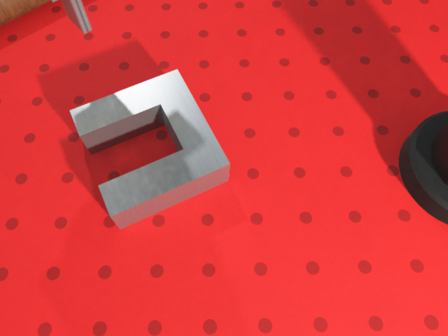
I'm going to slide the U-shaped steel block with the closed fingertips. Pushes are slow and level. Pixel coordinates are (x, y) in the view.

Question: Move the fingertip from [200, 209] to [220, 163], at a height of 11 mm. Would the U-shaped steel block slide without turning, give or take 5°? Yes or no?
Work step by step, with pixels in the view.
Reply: In the view, it goes mostly up.
The center of mass is at [157, 142].
The push's line passes right of the center of mass.
Pushing up, right of the center of mass, turns it counterclockwise.
Answer: No
